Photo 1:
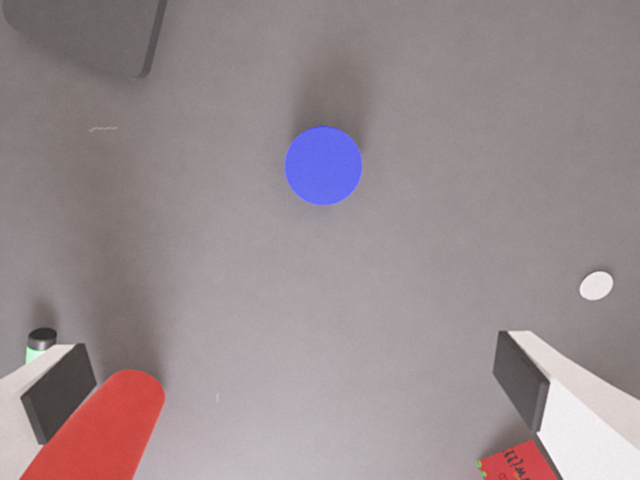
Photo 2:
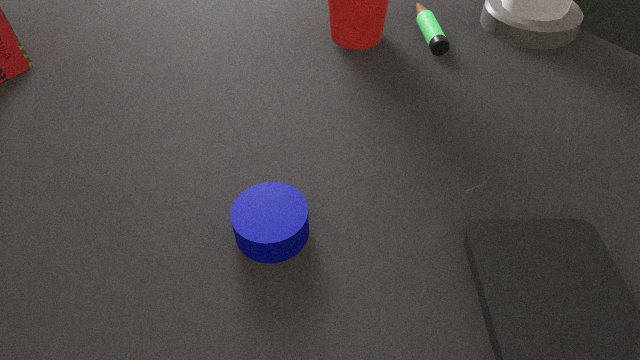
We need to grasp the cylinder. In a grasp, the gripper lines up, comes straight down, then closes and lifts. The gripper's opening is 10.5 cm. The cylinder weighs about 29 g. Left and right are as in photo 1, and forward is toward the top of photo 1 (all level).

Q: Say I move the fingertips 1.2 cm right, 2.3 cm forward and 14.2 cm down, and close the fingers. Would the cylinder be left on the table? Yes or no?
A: No
